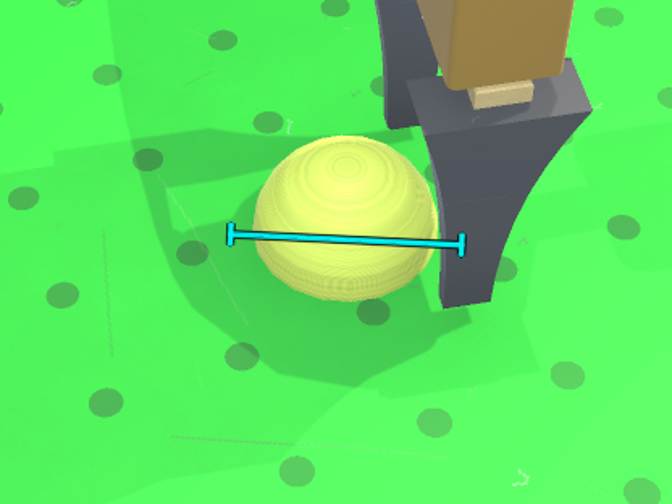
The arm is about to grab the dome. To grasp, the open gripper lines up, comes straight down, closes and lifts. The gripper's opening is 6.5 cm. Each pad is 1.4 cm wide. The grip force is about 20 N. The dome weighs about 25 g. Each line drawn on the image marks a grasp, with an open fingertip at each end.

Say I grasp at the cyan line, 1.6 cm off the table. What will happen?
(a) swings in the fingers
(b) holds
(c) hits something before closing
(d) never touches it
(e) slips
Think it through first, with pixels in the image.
Open fingertips: (230, 234) and (461, 245)
Way in: clear.
The fingers overlap it by 0.9 cm from their tips.
They meet a corner or a slope.
That's too steep for friction to hold.
Answer: e
